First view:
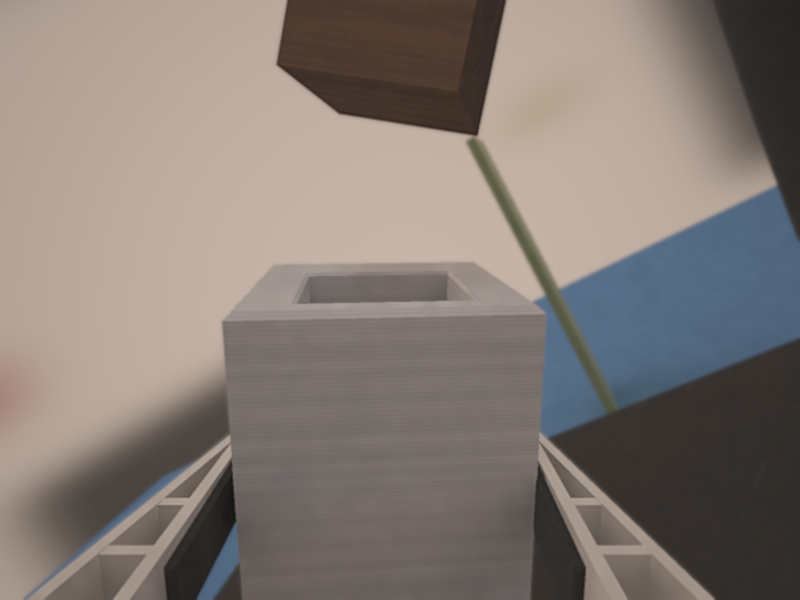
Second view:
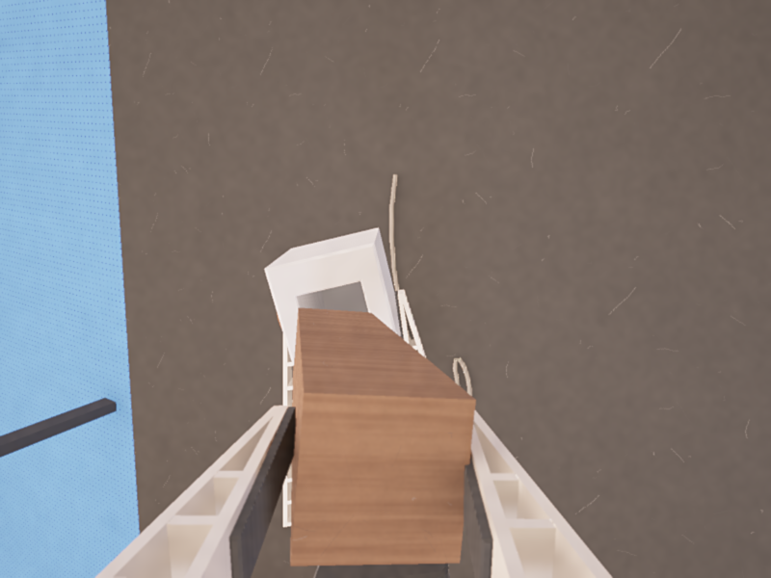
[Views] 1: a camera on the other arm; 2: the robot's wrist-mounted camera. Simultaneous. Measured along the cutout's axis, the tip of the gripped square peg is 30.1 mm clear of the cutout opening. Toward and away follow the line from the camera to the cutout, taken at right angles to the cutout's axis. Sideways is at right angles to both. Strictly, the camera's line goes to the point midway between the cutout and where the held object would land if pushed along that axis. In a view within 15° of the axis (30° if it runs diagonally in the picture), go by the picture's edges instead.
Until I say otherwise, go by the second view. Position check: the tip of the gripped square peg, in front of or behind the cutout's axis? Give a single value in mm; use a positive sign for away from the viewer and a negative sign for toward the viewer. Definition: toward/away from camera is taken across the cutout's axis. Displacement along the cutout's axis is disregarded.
1.0
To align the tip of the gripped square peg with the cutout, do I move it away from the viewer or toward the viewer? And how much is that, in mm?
toward, 1.0 mm
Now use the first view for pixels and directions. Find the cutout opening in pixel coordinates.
[382, 284]
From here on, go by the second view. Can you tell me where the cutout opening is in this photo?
[336, 320]
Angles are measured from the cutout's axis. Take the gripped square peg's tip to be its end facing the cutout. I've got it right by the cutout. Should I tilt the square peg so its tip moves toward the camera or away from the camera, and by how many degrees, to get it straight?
Tip toward the camera, 11.1°
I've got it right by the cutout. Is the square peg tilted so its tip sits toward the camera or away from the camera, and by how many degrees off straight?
Tip away from the camera, 11.1°
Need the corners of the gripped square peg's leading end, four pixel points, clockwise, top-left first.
[297, 307], [371, 312], [365, 383], [292, 380]
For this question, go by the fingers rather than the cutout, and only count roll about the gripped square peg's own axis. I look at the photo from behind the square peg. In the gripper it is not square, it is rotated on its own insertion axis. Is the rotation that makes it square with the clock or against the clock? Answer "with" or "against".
against
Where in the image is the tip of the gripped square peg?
[332, 346]
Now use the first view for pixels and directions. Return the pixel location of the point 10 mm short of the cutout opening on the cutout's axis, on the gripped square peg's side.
[382, 228]
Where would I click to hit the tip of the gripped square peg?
[388, 104]
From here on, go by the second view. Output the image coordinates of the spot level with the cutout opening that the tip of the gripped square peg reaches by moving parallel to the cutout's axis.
[340, 324]
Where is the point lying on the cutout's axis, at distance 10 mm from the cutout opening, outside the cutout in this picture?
[334, 326]
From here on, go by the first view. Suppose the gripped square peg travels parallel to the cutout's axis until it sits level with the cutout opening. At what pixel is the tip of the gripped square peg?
[389, 286]
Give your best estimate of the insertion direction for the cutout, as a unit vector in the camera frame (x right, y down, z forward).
[0.00, 0.98, 0.22]
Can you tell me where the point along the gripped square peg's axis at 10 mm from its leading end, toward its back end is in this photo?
[400, 41]
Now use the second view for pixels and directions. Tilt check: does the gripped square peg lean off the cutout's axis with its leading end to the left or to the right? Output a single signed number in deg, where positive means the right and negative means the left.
-7.0
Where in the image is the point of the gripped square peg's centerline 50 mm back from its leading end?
[344, 377]
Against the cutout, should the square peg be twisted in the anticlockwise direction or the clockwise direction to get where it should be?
anticlockwise
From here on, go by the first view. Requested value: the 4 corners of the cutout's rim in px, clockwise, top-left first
[308, 273], [447, 271], [476, 299], [295, 303]
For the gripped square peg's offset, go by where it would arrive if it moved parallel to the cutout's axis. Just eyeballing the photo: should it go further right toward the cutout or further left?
It should go further left.
